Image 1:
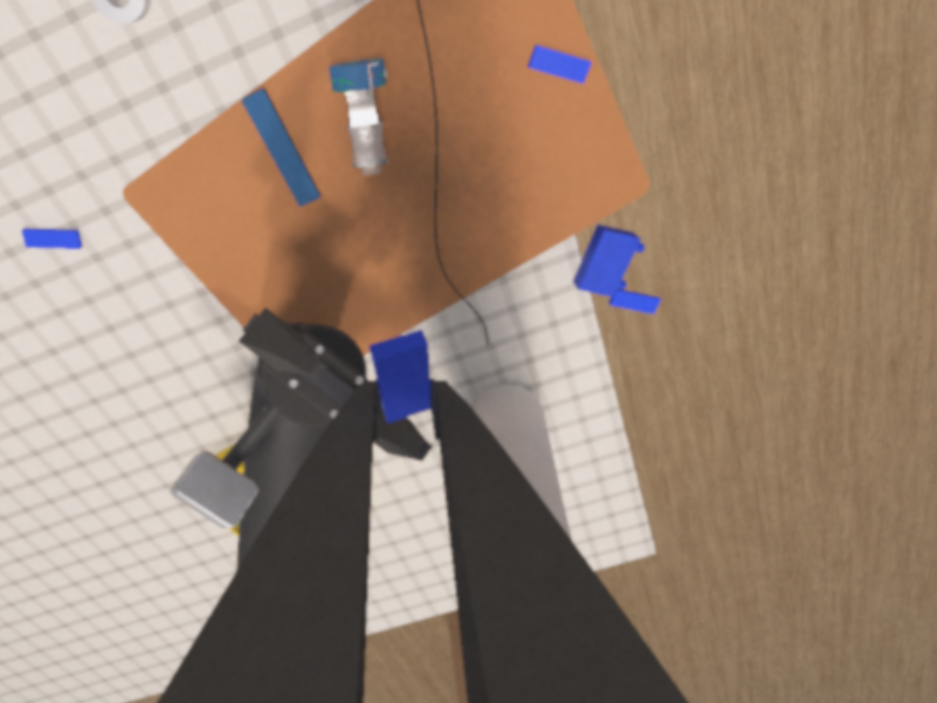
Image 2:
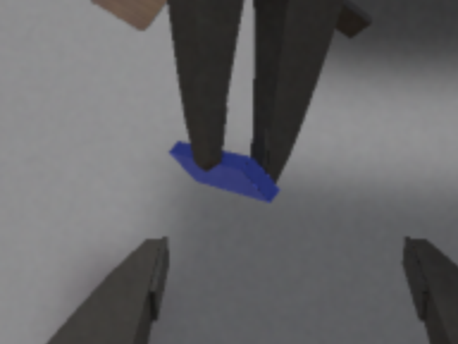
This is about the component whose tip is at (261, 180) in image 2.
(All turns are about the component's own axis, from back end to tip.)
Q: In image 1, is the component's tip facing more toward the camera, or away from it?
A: away

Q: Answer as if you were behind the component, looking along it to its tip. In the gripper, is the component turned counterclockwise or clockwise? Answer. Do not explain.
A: counterclockwise

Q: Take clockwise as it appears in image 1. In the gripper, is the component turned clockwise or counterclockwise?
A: counterclockwise

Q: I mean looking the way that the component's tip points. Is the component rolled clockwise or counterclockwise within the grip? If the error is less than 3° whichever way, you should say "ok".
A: counterclockwise

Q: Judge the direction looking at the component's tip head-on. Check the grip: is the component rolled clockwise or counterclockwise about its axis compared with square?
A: clockwise
